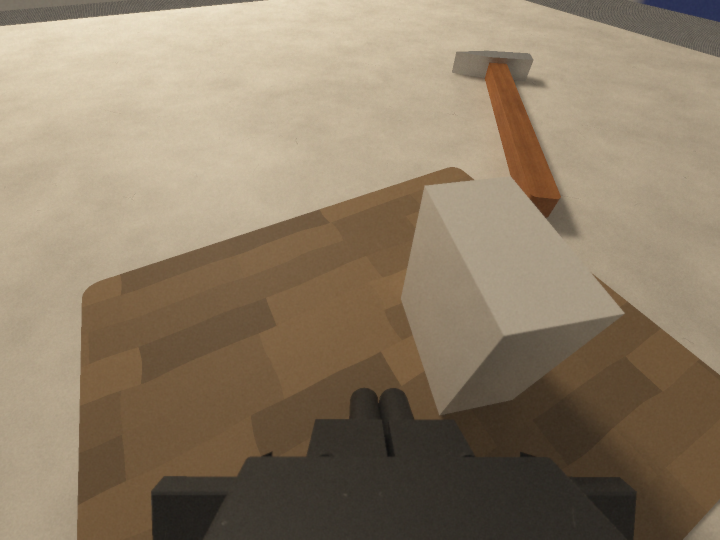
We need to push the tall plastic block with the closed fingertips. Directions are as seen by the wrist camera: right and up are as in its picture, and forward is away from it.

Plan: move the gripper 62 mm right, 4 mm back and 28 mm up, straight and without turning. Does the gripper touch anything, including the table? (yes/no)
yes

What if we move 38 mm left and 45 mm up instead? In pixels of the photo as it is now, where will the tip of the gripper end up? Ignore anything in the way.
(288, 300)

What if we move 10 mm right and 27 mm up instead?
(402, 343)
